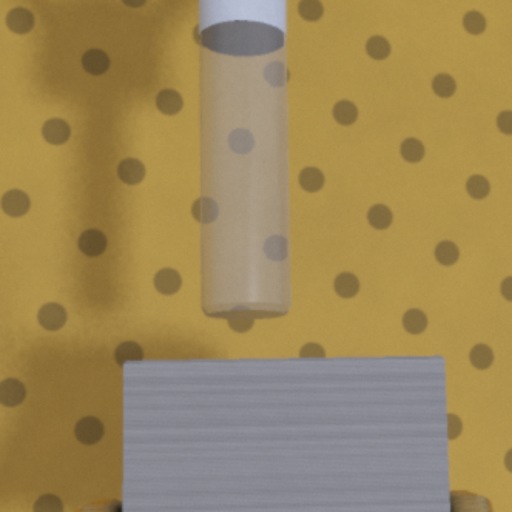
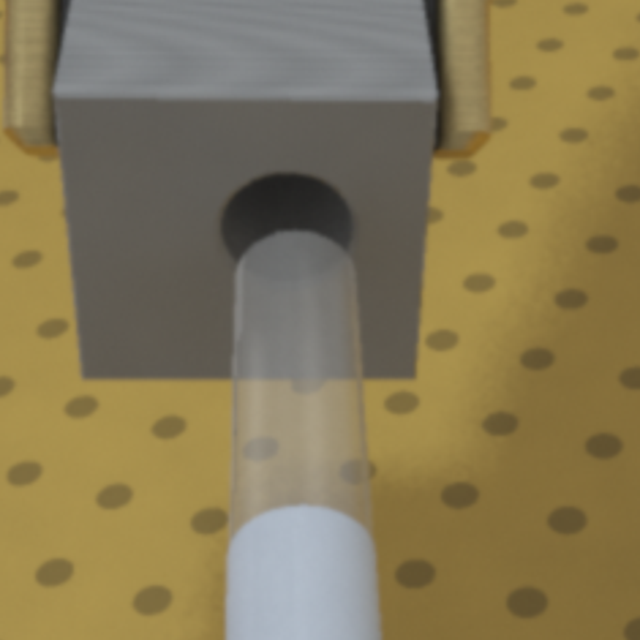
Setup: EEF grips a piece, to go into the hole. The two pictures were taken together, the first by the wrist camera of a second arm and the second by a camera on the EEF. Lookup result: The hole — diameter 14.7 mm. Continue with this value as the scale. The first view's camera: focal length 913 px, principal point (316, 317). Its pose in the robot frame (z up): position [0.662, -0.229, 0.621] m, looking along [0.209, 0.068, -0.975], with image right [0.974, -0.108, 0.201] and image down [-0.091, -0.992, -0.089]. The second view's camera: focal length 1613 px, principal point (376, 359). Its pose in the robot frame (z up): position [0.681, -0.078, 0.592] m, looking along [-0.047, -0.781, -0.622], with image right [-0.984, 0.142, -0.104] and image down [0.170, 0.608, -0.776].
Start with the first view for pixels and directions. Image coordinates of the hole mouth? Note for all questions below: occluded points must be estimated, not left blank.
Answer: (252, 366)
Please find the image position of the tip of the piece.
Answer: (246, 314)
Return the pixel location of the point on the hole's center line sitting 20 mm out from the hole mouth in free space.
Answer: (250, 227)
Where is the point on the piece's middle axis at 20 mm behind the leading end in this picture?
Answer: (244, 178)
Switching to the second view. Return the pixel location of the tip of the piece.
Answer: (295, 274)
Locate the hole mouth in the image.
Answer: (287, 232)
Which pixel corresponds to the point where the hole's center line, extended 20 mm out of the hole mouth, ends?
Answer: (289, 347)
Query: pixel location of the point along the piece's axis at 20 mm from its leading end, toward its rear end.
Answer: (298, 398)
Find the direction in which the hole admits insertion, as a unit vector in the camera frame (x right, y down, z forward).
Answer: [-0.05, -0.64, 0.77]
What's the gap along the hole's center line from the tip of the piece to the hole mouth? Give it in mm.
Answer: 7.4 mm
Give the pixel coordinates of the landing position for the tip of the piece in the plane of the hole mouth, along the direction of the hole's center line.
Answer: (294, 234)
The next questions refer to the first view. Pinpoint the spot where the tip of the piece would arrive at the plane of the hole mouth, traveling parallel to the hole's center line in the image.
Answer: (246, 367)
